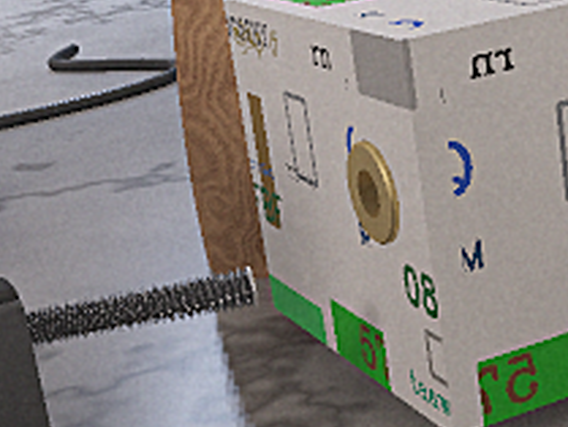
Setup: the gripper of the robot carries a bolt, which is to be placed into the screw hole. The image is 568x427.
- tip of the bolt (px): (253, 286)
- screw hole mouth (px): (368, 193)
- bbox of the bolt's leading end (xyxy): [248, 266, 257, 306]
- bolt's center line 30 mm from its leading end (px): (37, 327)
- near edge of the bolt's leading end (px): (255, 285)
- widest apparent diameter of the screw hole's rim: 50 px
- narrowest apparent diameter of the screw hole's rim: 19 px
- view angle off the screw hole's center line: 68 degrees
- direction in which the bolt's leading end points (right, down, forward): [0.95, -0.17, 0.26]
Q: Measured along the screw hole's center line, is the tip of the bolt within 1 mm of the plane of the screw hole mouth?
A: no
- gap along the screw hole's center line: 19.8 mm
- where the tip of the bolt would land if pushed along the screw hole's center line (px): (377, 250)
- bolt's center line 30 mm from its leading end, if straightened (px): (44, 346)
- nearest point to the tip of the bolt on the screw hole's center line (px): (242, 227)
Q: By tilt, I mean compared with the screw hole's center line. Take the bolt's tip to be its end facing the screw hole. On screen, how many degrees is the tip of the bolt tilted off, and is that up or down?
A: 5°, down
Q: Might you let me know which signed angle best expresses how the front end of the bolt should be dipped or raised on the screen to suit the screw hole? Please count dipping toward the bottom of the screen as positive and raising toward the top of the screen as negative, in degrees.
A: -5°
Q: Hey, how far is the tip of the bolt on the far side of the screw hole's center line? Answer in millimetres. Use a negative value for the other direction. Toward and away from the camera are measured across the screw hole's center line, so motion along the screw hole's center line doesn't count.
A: 2.5
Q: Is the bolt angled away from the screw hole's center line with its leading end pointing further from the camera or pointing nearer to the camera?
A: nearer
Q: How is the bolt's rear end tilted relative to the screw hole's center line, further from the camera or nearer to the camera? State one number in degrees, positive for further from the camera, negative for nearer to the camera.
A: 10
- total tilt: 12 degrees
